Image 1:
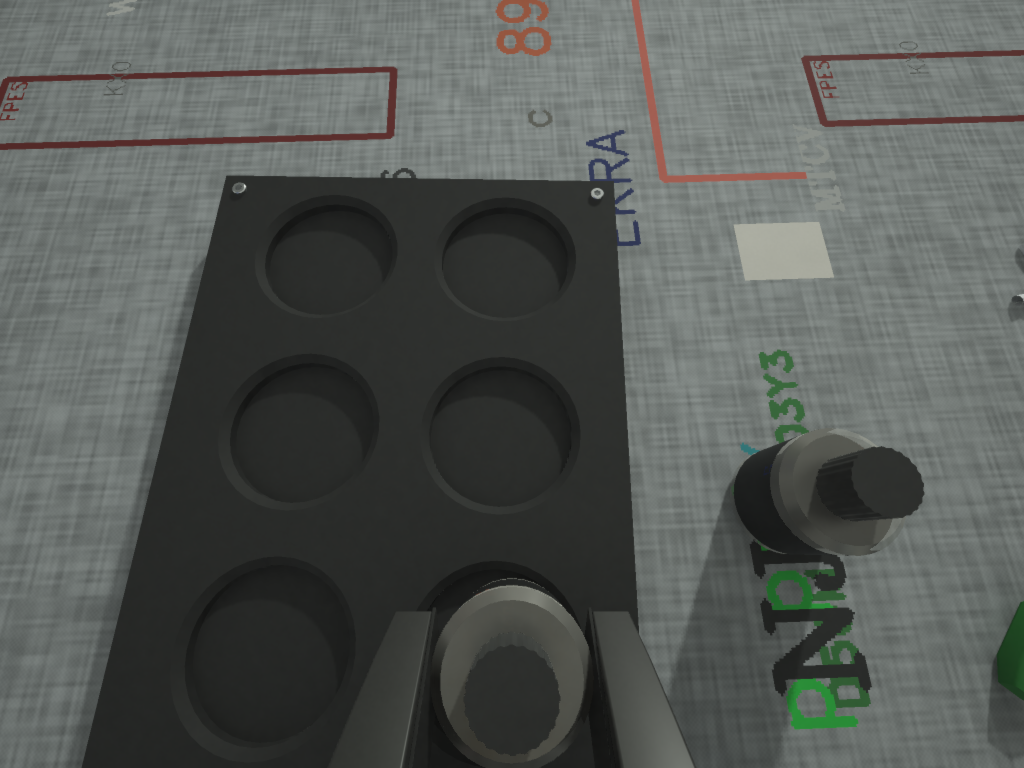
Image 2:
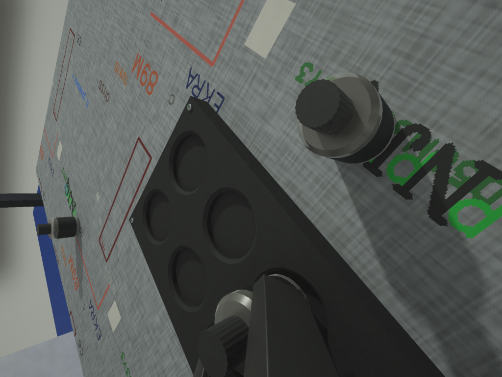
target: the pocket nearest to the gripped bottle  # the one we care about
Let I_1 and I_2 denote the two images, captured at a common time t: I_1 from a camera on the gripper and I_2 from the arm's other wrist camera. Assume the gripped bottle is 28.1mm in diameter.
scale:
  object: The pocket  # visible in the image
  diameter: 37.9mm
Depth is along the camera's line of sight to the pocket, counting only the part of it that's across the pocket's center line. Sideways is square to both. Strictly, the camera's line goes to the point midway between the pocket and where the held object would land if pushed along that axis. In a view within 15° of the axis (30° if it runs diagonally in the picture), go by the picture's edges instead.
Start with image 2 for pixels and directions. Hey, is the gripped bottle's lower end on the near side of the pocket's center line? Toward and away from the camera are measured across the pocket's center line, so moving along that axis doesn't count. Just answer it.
yes
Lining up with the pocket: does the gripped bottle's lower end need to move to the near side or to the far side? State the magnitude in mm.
far side, 3.8 mm
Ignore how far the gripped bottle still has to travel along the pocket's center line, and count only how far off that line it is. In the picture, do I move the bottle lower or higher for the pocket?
Move it lower in the picture.
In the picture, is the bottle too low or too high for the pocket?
It's too high in the picture.
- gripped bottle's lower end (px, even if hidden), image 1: (512, 644)
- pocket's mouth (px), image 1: (494, 658)
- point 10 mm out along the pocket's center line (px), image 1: (492, 668)
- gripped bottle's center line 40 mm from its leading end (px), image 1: (512, 694)
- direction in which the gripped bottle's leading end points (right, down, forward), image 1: [0.00, 0.31, 0.95]
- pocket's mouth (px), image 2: (285, 315)
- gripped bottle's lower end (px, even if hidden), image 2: (284, 305)
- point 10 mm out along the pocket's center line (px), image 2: (272, 324)
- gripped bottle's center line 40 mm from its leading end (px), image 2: (217, 350)
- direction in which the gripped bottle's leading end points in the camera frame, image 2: [0.63, 0.01, 0.77]
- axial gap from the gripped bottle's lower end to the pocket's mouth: 1.9 mm
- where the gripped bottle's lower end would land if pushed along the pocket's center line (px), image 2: (286, 304)
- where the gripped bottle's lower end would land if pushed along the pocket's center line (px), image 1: (512, 642)
